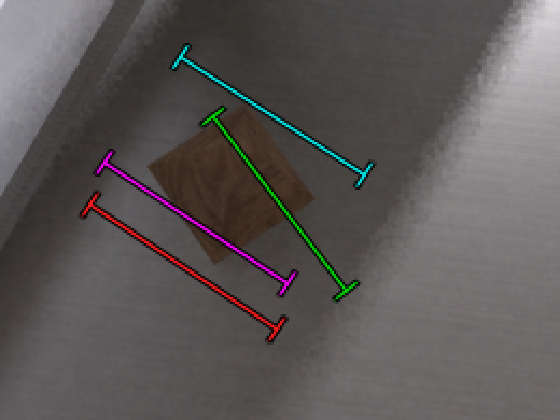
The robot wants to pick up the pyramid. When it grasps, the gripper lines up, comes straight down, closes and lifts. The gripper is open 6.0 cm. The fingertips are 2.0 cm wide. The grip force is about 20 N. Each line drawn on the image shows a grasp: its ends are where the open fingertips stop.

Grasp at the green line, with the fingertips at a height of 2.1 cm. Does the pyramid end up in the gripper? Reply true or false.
true
